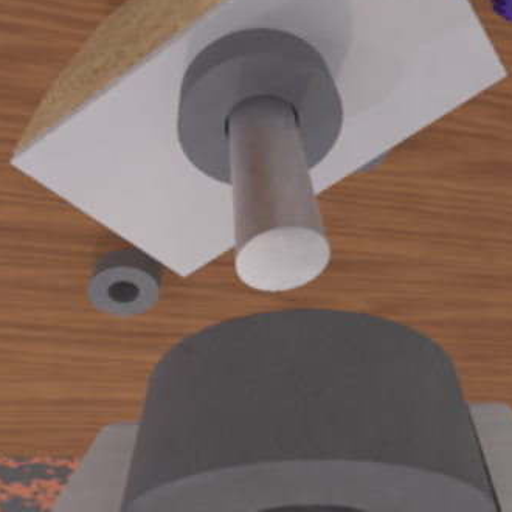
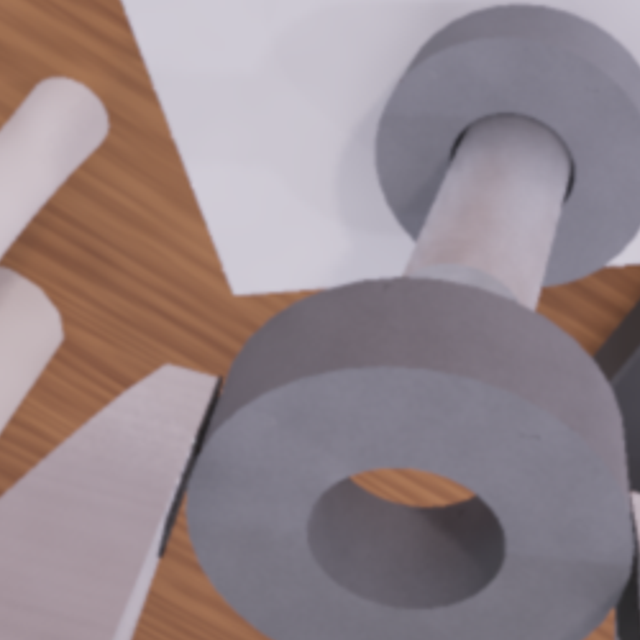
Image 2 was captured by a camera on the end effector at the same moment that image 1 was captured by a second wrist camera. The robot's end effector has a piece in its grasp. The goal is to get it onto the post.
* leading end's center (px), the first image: (303, 393)
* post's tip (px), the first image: (283, 260)
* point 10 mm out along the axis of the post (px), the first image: (290, 301)
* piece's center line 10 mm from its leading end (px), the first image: (305, 466)
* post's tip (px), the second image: (457, 322)
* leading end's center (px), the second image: (418, 441)
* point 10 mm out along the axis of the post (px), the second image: (443, 362)
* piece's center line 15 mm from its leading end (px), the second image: (407, 526)
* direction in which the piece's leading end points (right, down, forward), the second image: [0.11, -0.51, 0.85]
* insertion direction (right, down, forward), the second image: [0.26, -0.49, 0.83]
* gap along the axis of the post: 26.9 mm
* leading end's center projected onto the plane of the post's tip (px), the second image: (459, 323)
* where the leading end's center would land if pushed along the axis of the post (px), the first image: (282, 260)
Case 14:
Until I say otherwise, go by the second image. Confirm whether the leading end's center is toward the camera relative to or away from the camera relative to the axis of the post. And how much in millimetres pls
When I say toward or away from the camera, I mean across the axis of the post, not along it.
0.0 mm
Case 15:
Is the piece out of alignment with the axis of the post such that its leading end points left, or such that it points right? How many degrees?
left, 8 degrees
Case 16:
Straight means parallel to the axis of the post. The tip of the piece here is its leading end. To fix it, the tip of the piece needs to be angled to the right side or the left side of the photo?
It needs to be angled to the right side.
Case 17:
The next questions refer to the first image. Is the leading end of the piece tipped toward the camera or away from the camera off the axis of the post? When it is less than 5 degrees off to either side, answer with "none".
none
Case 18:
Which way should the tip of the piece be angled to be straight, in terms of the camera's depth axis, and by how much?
Away from the camera, 2°
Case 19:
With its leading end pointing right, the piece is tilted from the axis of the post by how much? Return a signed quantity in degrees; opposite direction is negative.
8
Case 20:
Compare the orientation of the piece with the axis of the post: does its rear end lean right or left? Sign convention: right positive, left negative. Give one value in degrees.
-8
